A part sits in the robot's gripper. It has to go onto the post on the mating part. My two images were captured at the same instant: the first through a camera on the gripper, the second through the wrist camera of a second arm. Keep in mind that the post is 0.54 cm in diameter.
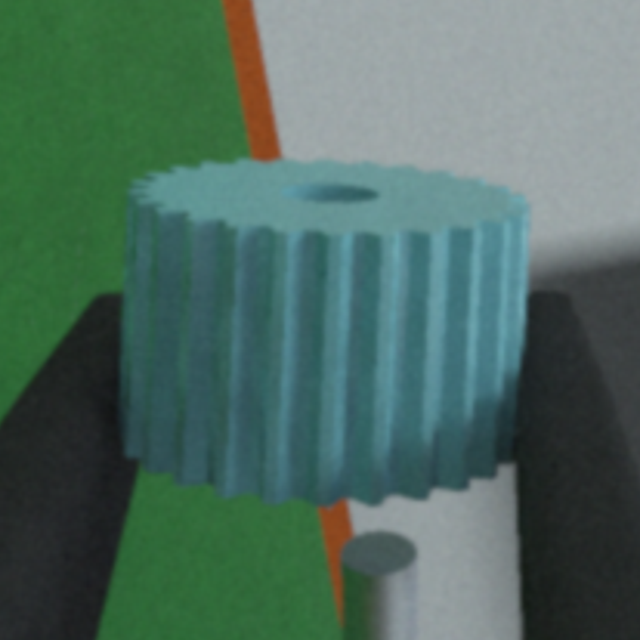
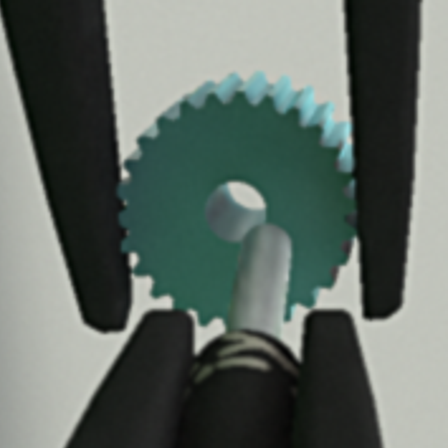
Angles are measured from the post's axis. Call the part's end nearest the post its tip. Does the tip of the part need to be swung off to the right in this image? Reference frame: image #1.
Yes.
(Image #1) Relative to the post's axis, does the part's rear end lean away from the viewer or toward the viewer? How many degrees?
12° away
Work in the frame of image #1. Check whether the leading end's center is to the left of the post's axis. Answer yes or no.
Yes
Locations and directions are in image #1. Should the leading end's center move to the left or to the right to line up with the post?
Right
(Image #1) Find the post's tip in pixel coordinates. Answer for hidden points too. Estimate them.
(378, 552)
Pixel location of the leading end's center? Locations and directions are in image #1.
(319, 436)
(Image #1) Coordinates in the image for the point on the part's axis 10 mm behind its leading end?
(325, 294)
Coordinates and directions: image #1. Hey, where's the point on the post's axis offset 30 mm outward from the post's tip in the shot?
(375, 156)
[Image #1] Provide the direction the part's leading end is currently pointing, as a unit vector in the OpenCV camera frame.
[-0.05, 1.00, 0.04]
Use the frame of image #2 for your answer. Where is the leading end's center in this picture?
(235, 212)
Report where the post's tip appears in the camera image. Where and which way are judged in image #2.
(266, 246)
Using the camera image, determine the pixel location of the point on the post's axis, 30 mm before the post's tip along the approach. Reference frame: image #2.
(281, 140)
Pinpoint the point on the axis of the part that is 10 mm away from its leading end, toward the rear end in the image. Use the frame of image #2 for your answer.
(247, 193)
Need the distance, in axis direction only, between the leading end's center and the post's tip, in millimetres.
9.1
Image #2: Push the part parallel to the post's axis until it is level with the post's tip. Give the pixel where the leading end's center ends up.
(228, 248)
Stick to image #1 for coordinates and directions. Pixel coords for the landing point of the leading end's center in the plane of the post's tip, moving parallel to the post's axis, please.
(321, 552)
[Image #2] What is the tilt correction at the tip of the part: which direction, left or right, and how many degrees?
Right, 5°
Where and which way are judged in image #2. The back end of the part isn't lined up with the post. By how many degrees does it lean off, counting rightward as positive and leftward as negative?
+5°
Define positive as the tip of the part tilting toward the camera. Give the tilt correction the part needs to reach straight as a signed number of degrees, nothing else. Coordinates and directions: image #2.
-11
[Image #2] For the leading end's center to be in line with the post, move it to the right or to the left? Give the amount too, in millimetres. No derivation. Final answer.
4.0 mm right
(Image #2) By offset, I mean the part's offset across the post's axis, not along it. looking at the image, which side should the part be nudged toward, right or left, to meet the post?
right
